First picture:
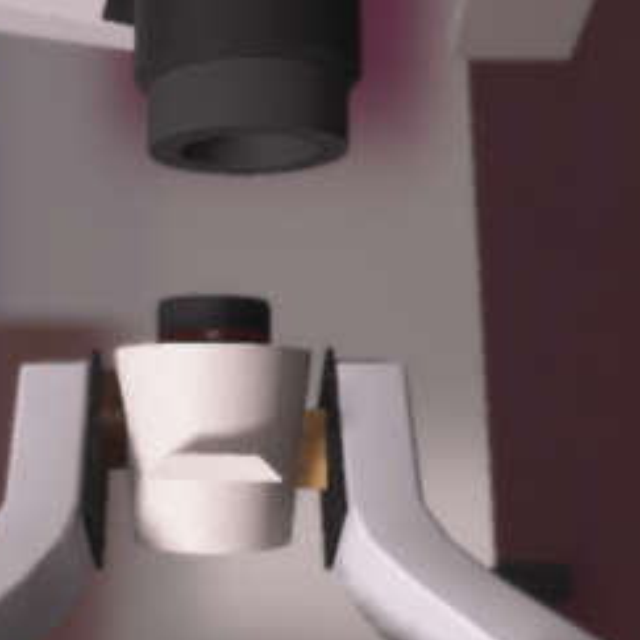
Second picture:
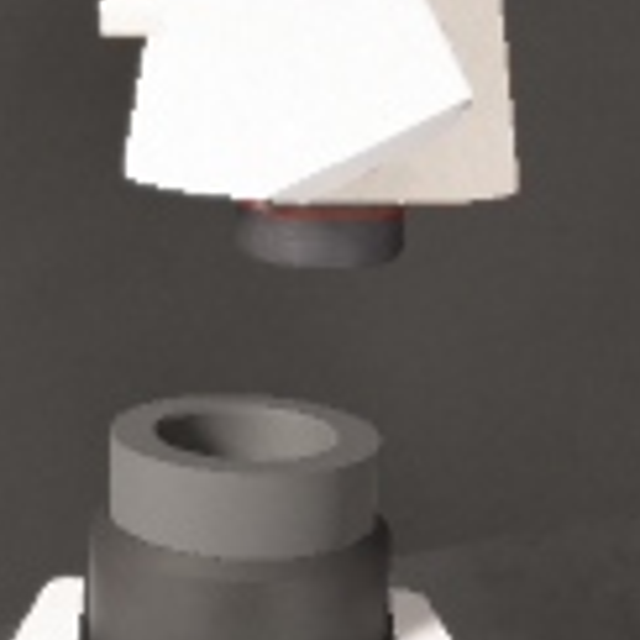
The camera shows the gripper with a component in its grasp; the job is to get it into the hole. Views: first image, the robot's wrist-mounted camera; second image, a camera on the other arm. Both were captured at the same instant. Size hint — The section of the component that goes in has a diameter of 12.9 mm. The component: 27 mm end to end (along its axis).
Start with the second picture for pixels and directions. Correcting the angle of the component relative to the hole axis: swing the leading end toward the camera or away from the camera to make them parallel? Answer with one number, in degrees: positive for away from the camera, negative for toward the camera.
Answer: -0.6

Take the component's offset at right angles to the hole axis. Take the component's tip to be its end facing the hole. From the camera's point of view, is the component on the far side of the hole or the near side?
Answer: The near side

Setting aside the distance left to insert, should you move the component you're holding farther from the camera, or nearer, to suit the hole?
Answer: Farther
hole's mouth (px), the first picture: x=247, y=152
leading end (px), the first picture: x=213, y=301
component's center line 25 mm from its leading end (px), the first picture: x=212, y=522
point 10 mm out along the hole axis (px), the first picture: x=248, y=242
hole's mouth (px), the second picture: x=246, y=431
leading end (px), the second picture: x=318, y=251
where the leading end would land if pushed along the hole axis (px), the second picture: x=307, y=448
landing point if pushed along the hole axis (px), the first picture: x=212, y=163

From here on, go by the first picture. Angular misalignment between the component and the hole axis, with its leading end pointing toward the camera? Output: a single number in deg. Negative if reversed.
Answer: -0.5
